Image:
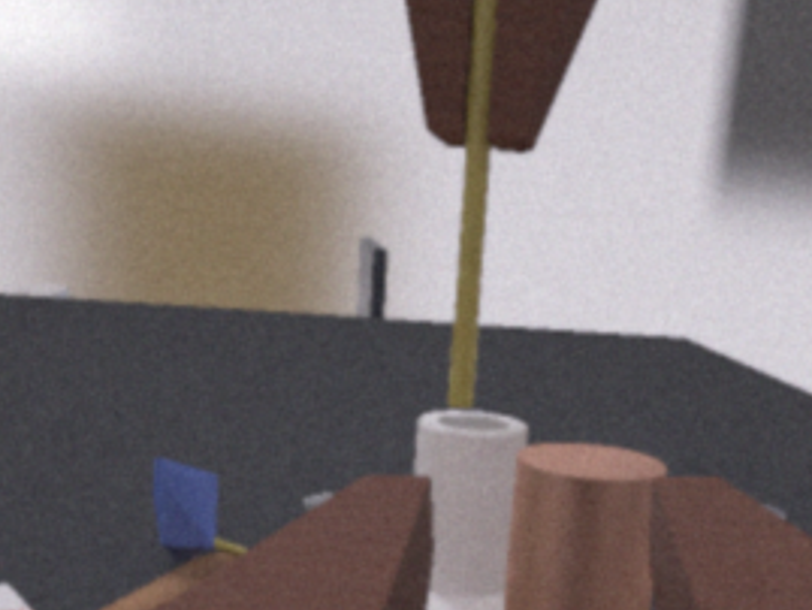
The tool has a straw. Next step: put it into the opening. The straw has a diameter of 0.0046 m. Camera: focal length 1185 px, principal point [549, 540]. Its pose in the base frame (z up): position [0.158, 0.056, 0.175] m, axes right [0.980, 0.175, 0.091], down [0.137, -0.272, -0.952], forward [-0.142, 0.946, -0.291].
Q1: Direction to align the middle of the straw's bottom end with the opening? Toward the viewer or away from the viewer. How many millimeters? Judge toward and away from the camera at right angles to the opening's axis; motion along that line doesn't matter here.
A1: Unclear from this view: probably between 4.0 mm toward and 9.0 mm away. A closer look or another angle would help.

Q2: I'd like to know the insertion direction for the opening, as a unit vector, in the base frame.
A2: [0.00, 0.00, -1.00]

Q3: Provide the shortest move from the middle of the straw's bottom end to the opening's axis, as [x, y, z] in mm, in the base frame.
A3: [2.6, 0.4, 0.0]

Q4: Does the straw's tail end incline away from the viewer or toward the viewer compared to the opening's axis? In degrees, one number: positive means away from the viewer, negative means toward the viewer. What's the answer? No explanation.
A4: 0

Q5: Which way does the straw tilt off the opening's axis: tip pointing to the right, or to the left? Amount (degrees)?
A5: 0°

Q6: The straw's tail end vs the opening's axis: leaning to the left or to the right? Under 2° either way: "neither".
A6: neither

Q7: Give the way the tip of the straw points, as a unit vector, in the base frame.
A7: [0.00, 0.00, -1.00]

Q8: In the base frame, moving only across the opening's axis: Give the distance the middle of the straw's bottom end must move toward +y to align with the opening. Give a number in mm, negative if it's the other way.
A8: 0.4
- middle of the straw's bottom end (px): [460, 405]
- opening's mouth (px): [473, 422]
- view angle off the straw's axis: 79°
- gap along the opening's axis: 2.9 mm
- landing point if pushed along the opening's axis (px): [459, 420]
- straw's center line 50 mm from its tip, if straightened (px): [480, 124]
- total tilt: 0°
